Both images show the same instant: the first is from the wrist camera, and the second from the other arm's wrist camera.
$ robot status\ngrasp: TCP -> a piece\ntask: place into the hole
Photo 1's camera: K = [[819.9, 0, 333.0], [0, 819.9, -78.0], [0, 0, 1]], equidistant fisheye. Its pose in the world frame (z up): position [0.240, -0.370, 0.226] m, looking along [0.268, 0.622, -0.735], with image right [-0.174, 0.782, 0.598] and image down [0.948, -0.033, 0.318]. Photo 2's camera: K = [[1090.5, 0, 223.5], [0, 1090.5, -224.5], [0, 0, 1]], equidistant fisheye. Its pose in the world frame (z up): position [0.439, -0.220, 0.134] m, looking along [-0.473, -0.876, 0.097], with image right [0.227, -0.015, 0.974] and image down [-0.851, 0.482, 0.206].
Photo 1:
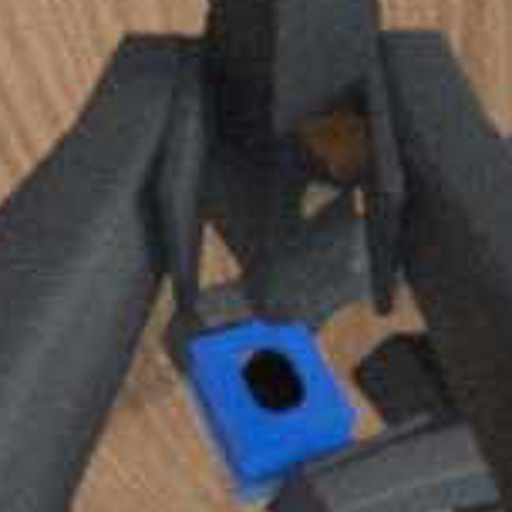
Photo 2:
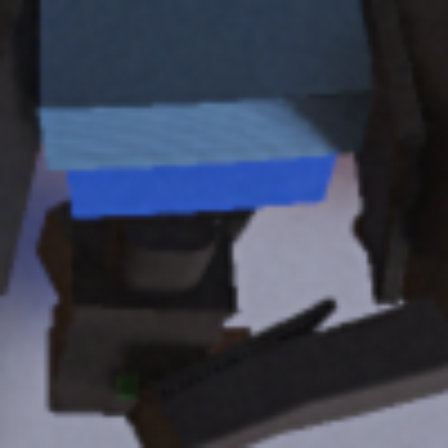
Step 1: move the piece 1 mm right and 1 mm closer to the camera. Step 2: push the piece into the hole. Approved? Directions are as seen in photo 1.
No. Swing the piece's back end 10 deg closer to the camera, pivoting on its tip. Then make that move, and guide it straight in.

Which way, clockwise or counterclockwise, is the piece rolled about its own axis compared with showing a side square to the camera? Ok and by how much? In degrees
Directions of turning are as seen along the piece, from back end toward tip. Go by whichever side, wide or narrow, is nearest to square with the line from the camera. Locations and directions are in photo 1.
28 deg counterclockwise

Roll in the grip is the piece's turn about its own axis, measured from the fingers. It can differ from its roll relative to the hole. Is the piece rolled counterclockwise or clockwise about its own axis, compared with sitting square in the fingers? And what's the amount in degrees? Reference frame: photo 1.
27 deg counterclockwise
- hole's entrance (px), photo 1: (272, 379)
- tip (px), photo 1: (273, 299)
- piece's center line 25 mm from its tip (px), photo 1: (277, 179)
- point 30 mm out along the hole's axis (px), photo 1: (280, 292)
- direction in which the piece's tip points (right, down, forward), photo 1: [-0.07, 0.93, 0.36]
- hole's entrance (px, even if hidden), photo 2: (190, 124)
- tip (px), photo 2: (170, 223)
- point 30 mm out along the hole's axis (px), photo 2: (183, 238)
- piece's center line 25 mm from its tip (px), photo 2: (139, 303)
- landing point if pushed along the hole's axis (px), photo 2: (173, 123)
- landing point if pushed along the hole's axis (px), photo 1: (267, 372)
